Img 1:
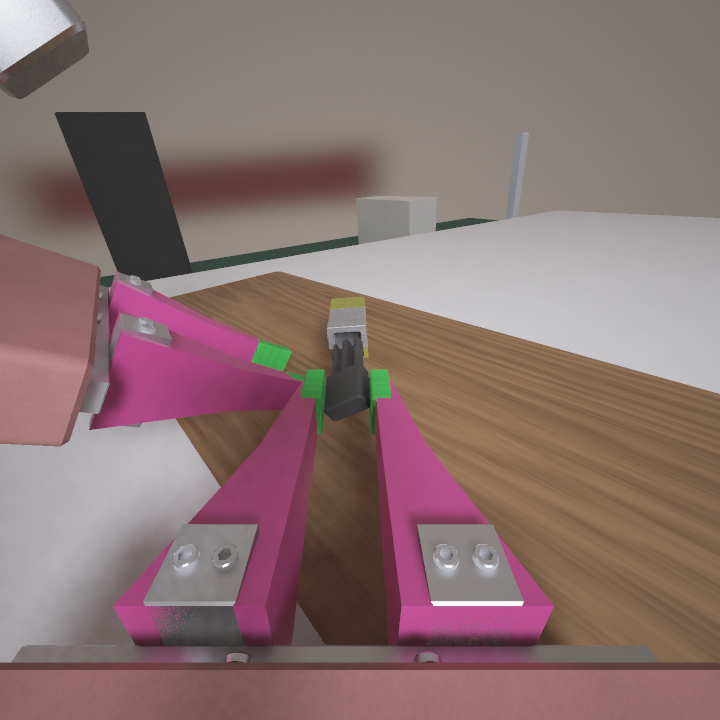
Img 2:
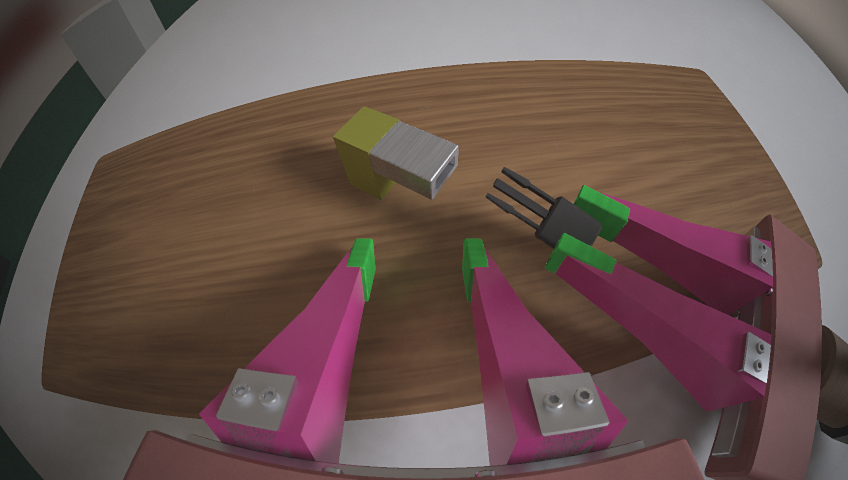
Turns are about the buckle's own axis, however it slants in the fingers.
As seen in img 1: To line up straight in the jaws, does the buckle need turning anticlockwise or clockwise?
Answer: Clockwise
